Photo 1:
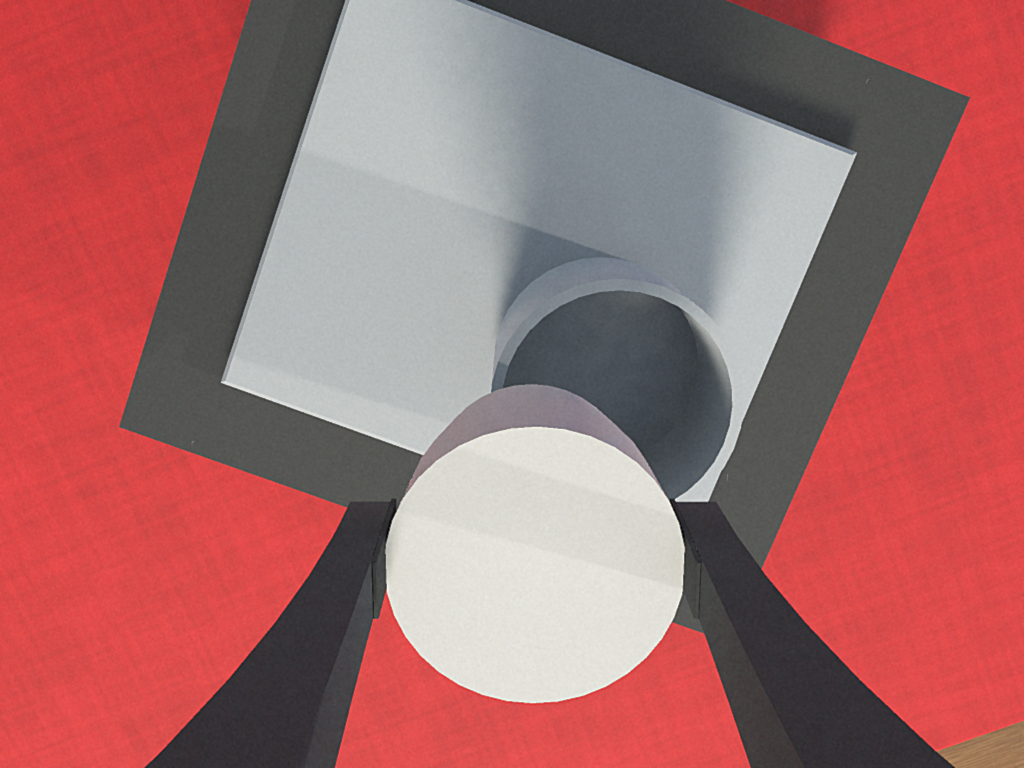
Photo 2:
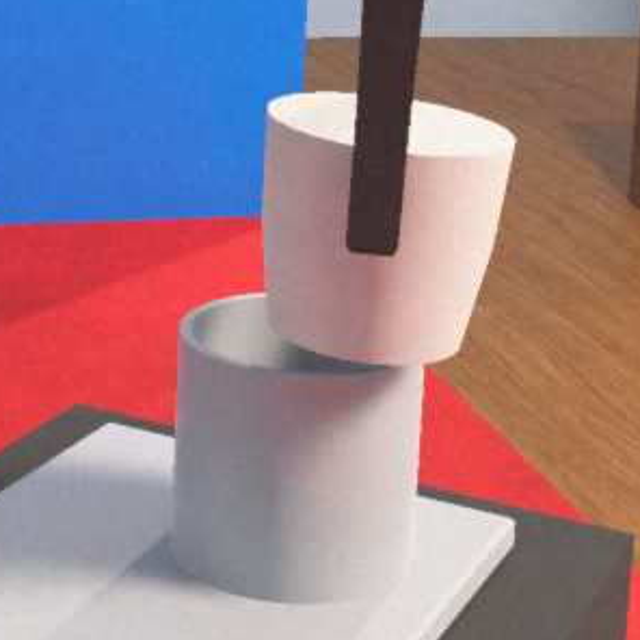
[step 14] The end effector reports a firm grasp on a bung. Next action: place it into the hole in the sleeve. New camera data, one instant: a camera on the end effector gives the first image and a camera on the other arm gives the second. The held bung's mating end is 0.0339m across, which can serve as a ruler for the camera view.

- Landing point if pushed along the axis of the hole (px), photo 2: (361, 365)
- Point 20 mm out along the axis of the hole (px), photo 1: (630, 439)
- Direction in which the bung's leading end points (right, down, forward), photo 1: [0.00, -0.27, 0.96]
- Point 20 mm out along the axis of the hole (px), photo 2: (309, 204)
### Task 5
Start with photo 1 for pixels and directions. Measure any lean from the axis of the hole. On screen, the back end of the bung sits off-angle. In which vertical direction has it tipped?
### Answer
Down
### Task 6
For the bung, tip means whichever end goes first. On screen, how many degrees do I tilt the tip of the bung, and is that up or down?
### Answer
4°, down
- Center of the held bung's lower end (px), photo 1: (530, 478)
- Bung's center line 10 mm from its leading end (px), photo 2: (372, 262)
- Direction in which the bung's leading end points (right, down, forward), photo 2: [-0.12, 0.98, 0.14]
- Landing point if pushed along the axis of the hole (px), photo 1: (530, 467)
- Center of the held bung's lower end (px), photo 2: (363, 328)
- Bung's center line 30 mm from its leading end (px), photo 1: (534, 566)
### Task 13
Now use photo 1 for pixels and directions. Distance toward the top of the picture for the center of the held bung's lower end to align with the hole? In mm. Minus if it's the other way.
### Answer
9.6
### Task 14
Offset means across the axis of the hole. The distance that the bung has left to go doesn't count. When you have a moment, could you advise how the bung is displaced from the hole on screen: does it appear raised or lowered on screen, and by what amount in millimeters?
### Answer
Lowered, 9.6 mm
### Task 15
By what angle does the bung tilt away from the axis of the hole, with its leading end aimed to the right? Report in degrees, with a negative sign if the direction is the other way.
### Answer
0
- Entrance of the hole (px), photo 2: (302, 331)
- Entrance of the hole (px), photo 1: (616, 405)
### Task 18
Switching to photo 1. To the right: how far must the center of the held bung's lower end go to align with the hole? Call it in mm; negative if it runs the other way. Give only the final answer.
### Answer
12.9
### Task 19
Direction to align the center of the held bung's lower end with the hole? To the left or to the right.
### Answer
Right
